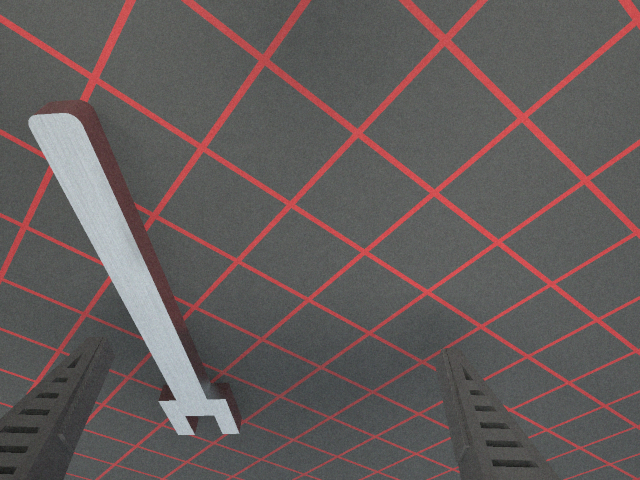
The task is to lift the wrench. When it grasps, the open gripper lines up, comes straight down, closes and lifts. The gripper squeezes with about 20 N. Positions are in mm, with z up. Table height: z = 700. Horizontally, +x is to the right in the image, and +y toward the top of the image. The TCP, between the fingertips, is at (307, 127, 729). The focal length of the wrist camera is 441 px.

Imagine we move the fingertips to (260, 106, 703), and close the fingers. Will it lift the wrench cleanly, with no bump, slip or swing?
Yes

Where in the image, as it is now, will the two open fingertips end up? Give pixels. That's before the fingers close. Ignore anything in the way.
(26, 321) and (286, 329)

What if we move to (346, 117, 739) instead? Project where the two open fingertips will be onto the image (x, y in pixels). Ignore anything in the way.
(244, 399) and (574, 409)

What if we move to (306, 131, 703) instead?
(133, 273) and (421, 283)
